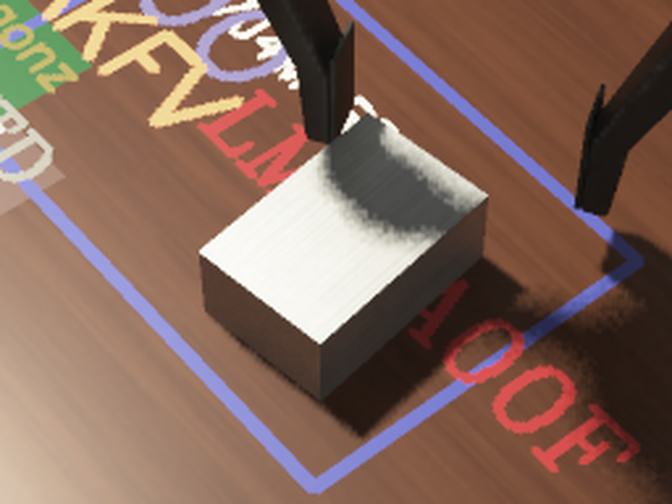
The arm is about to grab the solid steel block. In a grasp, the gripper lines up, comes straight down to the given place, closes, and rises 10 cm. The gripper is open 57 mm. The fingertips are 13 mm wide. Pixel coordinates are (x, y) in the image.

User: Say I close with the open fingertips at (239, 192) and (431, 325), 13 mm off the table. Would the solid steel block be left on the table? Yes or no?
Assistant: No
